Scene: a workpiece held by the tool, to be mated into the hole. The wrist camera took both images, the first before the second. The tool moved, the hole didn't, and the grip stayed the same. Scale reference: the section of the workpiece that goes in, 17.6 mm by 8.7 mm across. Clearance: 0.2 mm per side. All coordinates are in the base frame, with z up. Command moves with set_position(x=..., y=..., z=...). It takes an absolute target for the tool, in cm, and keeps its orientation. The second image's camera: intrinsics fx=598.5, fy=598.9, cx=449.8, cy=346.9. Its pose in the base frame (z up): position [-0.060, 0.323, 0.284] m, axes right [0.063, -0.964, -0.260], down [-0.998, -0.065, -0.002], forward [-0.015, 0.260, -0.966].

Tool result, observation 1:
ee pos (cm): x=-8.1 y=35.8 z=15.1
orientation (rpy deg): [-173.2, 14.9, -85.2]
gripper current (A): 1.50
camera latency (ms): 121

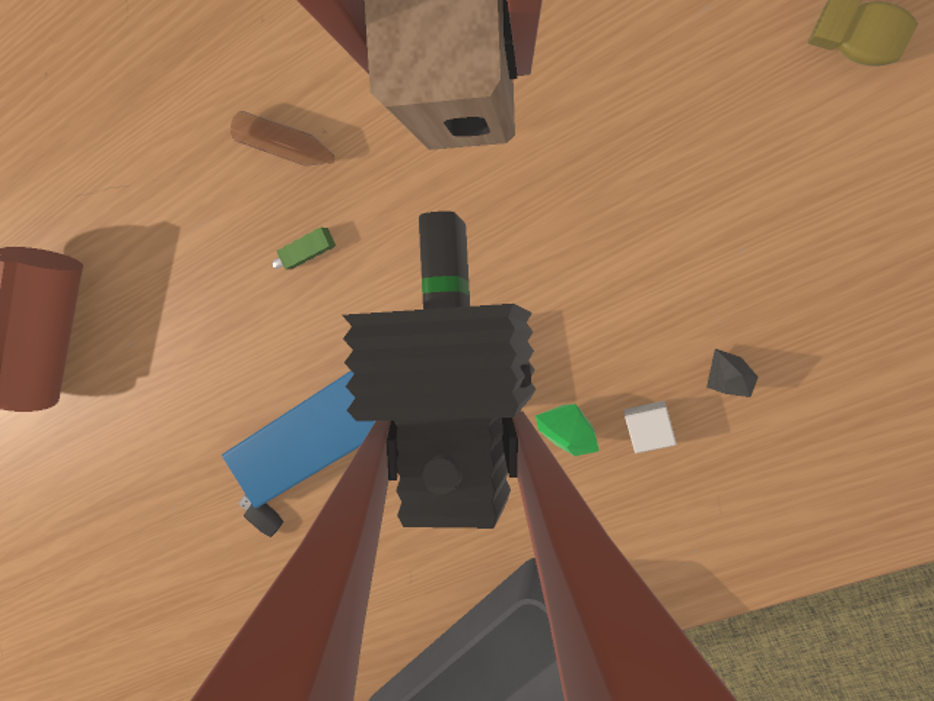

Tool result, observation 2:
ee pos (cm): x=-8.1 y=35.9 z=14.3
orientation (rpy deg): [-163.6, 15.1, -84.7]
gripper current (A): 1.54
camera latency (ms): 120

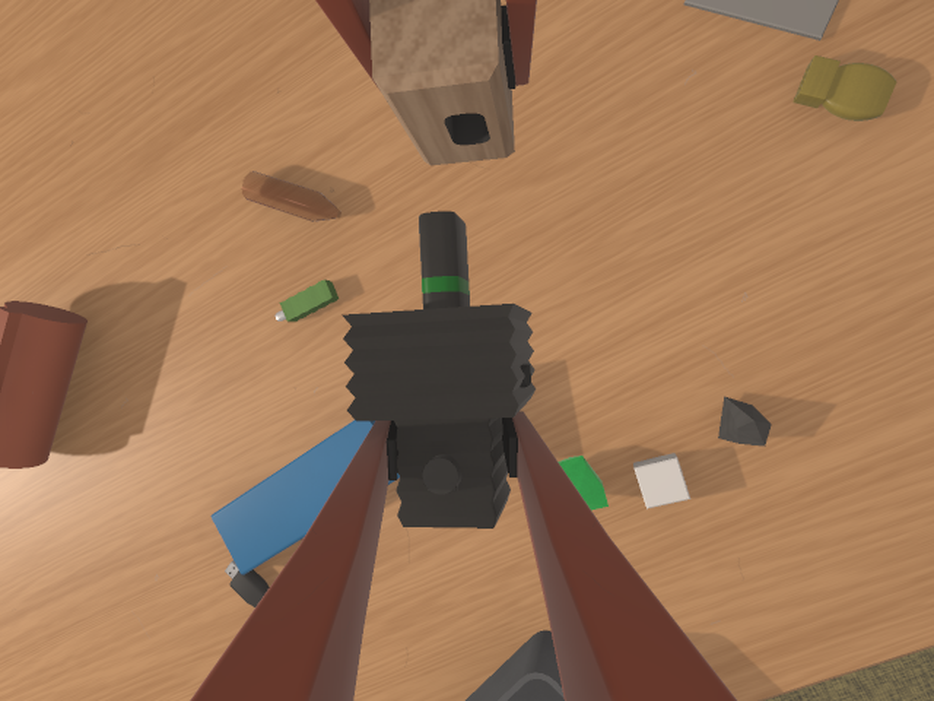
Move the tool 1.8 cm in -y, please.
set_position(x=-8.1, y=34.1, z=14.3)
